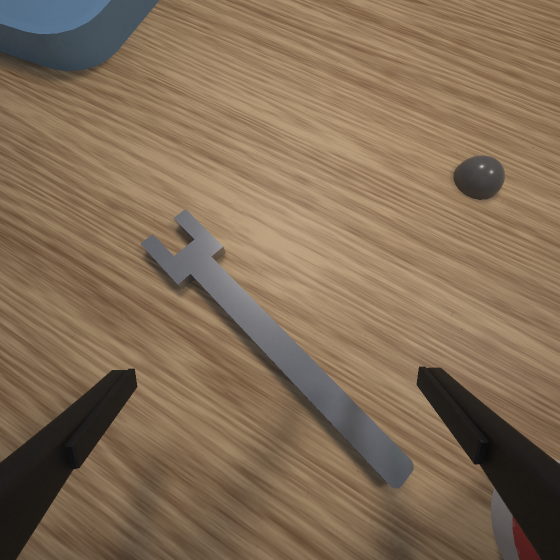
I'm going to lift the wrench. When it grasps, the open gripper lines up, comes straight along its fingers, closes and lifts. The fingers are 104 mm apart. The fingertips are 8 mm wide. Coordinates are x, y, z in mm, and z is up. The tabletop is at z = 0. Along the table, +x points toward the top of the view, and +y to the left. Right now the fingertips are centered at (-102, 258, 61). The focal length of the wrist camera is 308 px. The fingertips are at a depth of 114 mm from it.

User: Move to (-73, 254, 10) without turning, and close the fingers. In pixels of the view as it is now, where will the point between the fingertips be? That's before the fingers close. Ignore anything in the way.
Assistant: (284, 324)

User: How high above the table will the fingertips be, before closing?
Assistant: 10 mm

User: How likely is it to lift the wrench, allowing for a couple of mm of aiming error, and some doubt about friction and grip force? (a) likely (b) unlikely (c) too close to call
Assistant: b

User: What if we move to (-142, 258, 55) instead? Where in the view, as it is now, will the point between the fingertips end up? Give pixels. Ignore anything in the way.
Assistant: (277, 498)

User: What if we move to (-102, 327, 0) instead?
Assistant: (153, 379)

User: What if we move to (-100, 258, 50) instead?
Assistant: (278, 372)

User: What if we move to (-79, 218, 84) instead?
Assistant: (401, 299)

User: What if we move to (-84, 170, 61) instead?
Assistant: (502, 329)

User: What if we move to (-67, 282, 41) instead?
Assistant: (227, 298)

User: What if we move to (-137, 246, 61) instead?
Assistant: (314, 486)
